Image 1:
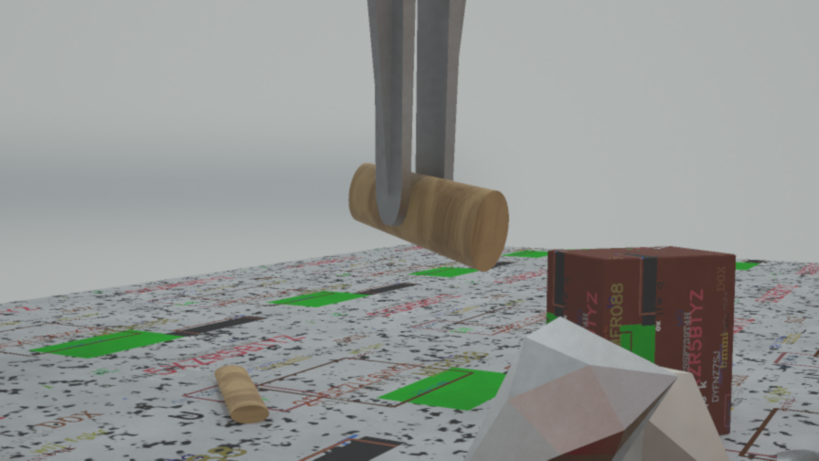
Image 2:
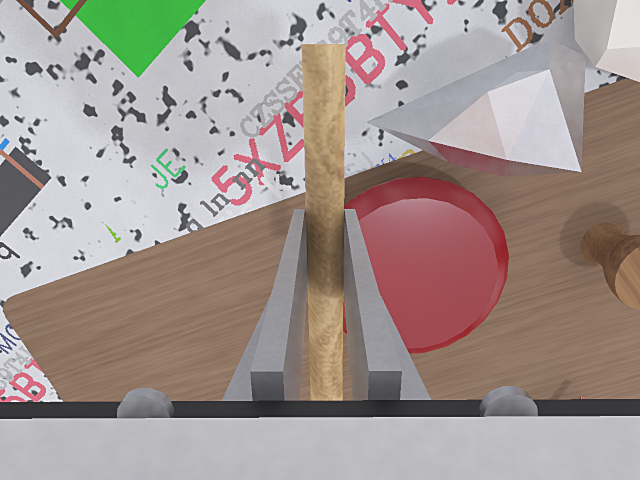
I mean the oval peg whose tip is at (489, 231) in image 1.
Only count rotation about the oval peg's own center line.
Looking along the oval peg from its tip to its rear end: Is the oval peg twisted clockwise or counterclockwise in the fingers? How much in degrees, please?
clockwise, 9 degrees
